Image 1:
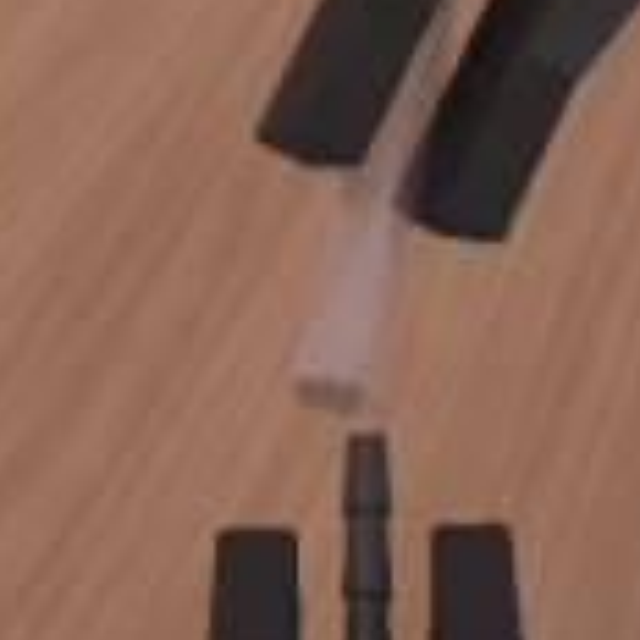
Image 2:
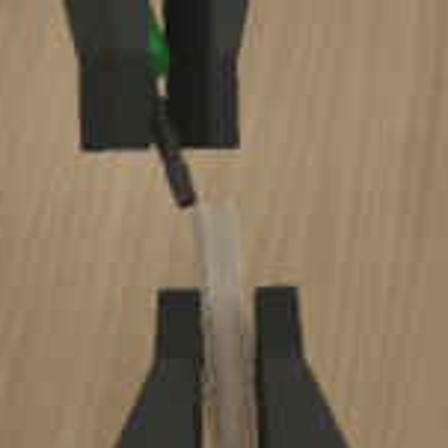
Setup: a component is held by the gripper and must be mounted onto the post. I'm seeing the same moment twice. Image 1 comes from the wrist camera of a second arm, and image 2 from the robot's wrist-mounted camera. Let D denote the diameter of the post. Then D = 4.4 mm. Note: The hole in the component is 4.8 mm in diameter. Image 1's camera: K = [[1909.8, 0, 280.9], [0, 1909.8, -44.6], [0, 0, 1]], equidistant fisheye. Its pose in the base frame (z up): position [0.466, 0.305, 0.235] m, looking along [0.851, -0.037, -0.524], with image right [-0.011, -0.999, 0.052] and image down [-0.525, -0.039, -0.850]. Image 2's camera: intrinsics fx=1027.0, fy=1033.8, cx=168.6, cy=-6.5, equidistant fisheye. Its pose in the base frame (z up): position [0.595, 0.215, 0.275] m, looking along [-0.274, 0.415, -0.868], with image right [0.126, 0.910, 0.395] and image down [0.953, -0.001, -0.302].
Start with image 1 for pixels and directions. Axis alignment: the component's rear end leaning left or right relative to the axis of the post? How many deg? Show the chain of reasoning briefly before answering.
Leading end at (330, 398)
30 mm back along its center line: (394, 116)
If it were straight, that would be at (330, 94)
The difference has a component of 63.7 px right
At about 10.62 px/mm, that's 63.7 / 10.62 = 6.0 mm
Its rear end leans asin(6.0 / 30) = 12° that way, so its leading end points left
Final answer: 12° right
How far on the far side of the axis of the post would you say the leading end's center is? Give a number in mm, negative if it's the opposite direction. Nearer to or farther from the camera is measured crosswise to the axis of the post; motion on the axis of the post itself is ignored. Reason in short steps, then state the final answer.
Image 1: leading end at (330, 398), post at (366, 437)
Image 2: leading end at (213, 210), post at (187, 203)
Let g be the gap along the axis, d the offset away from image 1's camera, and s the offset to the right in image 1
s ≈ -3.1 mm
In image 1 it looks 3.5 mm out along the axis: 0.95 g - 0.31 d = 3.5
In image 2 it looks 2.7 mm out along the axis: 0.89 g + 0.38 d - 0.25 s = 2.7
Solving: g = 3.0 mm, d = -2.0 mm
Final answer: -2.0
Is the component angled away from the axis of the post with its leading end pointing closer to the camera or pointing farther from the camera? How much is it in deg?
6° closer
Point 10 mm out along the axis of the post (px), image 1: (366, 331)
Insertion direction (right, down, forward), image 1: [-0.01, 0.84, -0.54]
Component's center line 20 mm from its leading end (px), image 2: (224, 319)
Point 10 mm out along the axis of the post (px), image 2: (205, 253)
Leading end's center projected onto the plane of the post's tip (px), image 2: (208, 196)
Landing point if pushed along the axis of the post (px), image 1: (330, 430)
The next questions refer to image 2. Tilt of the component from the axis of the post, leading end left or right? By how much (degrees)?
13° right
